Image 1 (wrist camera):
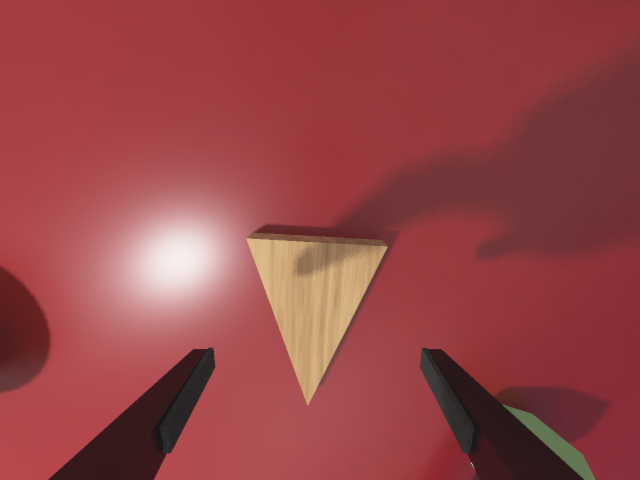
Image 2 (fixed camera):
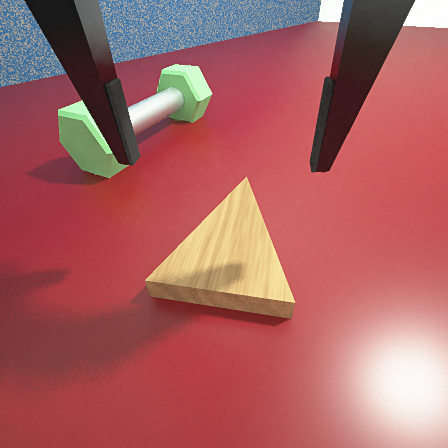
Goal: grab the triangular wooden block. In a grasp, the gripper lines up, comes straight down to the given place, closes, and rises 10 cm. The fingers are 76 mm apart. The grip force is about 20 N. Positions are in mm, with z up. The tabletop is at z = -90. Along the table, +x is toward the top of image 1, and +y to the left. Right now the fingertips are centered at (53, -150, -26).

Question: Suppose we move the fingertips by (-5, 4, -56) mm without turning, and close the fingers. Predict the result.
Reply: It's held firmly, and lifts cleanly.

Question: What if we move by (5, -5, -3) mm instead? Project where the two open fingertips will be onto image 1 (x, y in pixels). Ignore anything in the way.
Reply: (230, 339) and (432, 340)
